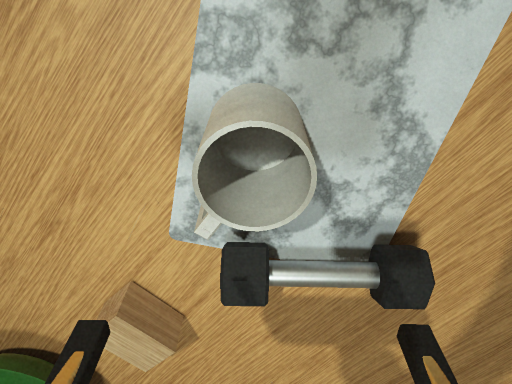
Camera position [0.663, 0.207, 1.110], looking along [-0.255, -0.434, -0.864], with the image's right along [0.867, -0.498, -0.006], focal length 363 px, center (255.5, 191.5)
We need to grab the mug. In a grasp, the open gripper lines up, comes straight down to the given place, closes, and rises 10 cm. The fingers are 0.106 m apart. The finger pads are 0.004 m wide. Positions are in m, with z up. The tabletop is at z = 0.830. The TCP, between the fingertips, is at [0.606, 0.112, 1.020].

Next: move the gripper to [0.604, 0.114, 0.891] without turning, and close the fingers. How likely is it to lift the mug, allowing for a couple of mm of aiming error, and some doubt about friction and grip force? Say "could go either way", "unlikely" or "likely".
likely

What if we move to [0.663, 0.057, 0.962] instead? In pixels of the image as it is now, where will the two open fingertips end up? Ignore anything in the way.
[300, 263] and [500, 265]

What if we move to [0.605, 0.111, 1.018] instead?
[111, 325] and [394, 329]
